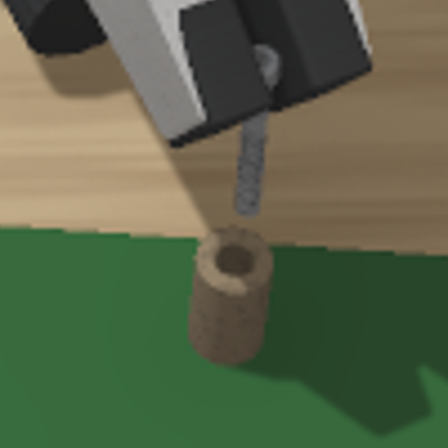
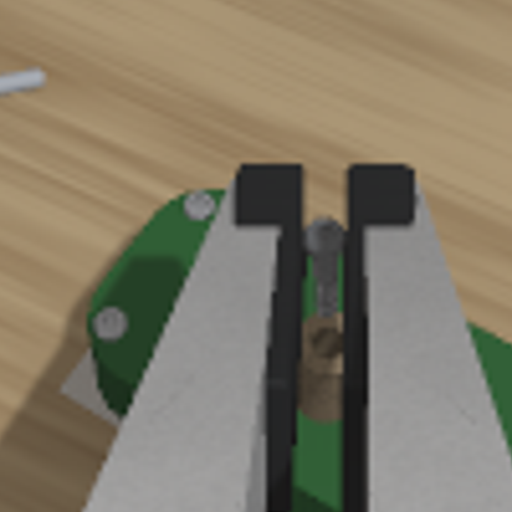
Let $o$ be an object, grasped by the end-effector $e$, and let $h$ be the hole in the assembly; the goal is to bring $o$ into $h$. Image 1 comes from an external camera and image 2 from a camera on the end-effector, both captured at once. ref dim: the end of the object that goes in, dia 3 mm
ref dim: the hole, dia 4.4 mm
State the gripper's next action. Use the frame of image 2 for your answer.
Swing the object's rear end 2° to the right and 8° further from the camera, pivoting on its tip. Shift the object 0.0008 m to the right. Then guide it straight in.
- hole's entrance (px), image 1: [235, 258]
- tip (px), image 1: [247, 208]
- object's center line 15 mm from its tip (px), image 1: [254, 120]
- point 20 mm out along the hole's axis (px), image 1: [247, 164]
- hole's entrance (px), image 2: [330, 340]
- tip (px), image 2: [327, 306]
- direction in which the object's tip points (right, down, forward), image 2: [-0.01, 0.53, 0.84]
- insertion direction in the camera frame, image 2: [-0.06, 0.64, 0.76]
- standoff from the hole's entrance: 0.0101 m
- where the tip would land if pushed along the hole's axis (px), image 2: [323, 340]
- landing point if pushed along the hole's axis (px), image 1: [241, 255]

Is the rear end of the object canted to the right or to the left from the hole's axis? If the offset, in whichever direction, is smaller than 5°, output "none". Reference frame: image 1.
none

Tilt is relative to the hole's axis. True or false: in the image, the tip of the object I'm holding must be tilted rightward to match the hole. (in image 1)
False
